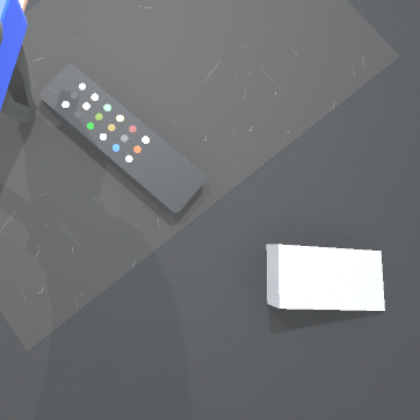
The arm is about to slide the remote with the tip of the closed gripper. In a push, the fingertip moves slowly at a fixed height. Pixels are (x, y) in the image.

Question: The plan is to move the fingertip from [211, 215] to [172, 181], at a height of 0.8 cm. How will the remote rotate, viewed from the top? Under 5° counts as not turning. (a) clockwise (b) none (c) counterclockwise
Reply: b
